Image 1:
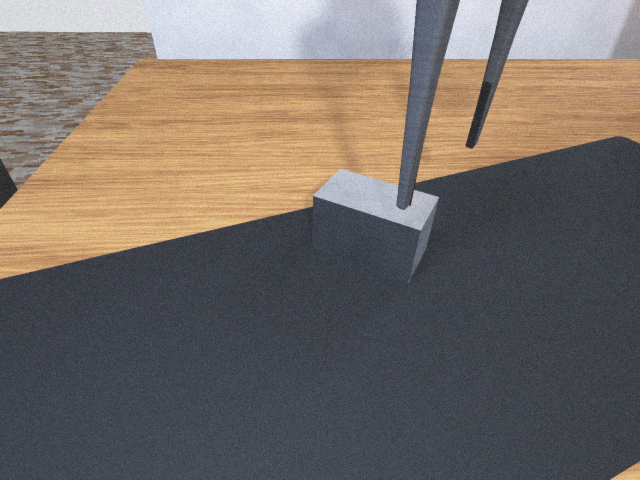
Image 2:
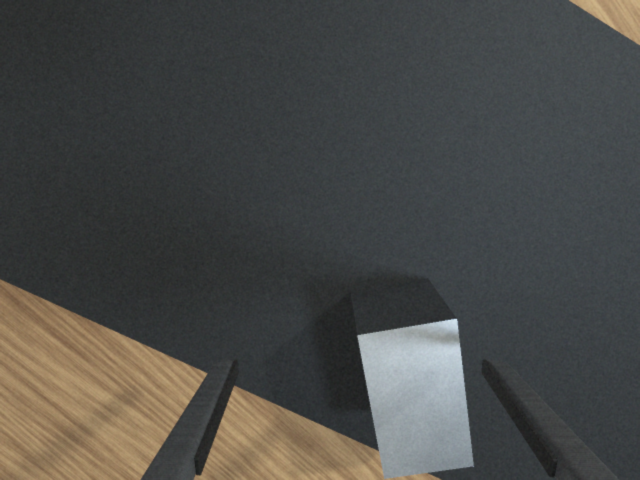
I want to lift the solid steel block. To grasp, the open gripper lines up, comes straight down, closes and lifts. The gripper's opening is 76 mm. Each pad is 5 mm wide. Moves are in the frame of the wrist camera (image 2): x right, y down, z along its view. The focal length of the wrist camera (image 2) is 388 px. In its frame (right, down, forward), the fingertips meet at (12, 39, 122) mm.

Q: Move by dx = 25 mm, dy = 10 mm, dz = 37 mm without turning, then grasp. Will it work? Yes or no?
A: Yes

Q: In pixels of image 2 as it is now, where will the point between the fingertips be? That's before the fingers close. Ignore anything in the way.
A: (411, 361)

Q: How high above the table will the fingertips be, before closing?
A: 20 mm

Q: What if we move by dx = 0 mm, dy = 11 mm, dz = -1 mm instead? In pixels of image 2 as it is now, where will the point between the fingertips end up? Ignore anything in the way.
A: (359, 402)

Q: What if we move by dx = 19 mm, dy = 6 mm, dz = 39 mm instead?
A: (394, 349)

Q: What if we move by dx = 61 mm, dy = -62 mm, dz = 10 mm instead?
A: (535, 174)

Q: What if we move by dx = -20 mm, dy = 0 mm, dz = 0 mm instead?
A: (294, 366)
